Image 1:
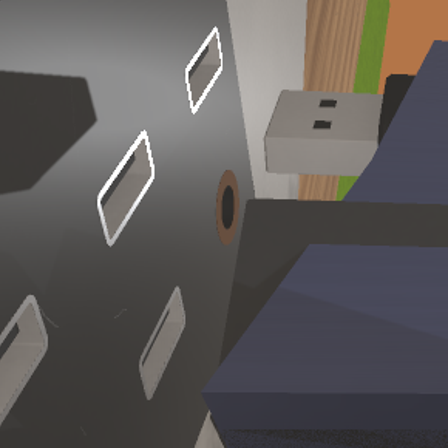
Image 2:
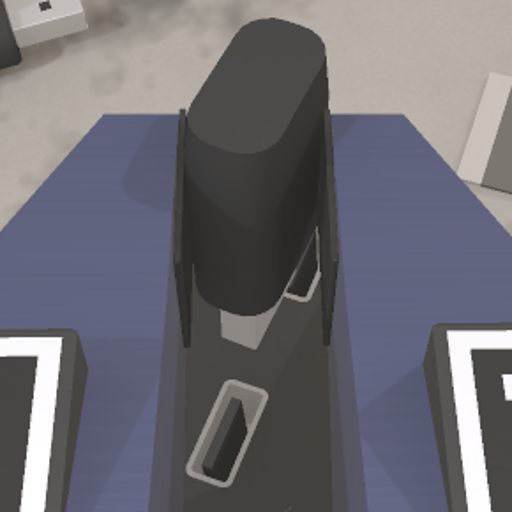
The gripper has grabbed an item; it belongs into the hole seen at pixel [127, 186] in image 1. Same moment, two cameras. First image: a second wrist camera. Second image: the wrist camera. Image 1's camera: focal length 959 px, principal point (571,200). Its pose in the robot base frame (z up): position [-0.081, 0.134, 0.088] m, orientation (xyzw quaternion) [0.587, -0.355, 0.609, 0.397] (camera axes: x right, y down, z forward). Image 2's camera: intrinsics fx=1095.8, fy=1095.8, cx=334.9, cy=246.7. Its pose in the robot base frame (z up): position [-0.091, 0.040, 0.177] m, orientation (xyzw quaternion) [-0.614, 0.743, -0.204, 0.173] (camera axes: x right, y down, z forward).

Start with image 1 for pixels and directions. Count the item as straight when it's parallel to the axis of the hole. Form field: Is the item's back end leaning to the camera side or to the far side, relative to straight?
The back end leans 4° to the far side.

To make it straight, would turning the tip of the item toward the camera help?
No

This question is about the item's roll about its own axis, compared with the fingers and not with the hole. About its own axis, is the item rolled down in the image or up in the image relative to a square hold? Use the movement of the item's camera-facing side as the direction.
Up

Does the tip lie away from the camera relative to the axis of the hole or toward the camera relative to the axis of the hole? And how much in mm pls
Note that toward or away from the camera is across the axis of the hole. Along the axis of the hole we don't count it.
10.6 mm away

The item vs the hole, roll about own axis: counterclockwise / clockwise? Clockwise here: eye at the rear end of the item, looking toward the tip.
Clockwise
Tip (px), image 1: (273,129)
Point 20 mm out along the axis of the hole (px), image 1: (329,193)
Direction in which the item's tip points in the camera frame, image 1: [-0.99, -0.03, -0.13]
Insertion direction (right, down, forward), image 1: [-1.00, -0.03, -0.06]
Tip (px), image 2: (259,304)
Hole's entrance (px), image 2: (227,432)
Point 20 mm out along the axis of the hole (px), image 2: (211,363)
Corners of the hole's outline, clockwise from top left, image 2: (229,383), (264,395), (226,483), (190,470)
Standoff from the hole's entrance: 11.7 mm
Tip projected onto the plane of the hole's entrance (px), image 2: (265,346)
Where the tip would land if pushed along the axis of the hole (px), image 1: (167,125)

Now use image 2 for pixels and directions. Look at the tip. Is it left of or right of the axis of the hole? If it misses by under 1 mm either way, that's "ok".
Right

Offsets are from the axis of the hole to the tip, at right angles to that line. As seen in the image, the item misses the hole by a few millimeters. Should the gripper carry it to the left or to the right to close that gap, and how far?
To the left, 6.6 mm
